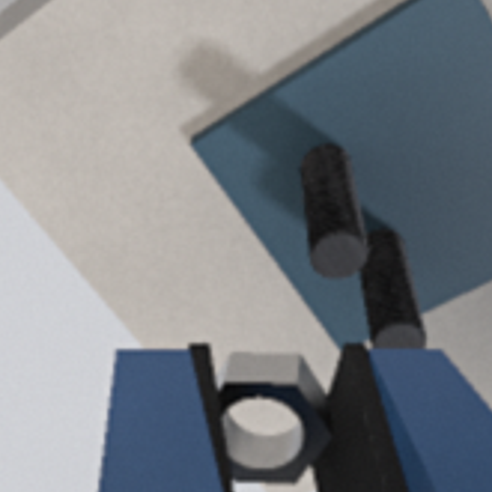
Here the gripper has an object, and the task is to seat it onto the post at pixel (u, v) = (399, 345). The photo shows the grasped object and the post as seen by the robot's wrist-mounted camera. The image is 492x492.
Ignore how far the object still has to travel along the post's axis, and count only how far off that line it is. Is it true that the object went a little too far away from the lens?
No
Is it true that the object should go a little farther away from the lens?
Yes
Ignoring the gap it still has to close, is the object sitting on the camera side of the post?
Yes
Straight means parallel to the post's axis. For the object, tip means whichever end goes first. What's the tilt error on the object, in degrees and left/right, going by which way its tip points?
5.5° right
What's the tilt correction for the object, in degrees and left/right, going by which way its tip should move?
5.5° left
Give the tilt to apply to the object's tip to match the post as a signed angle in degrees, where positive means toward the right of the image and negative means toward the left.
-5.5°
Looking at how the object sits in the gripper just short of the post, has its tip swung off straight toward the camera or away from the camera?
Its tip has swung 9.5° away from the camera.
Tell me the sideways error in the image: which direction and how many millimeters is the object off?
Left, 12.8 mm
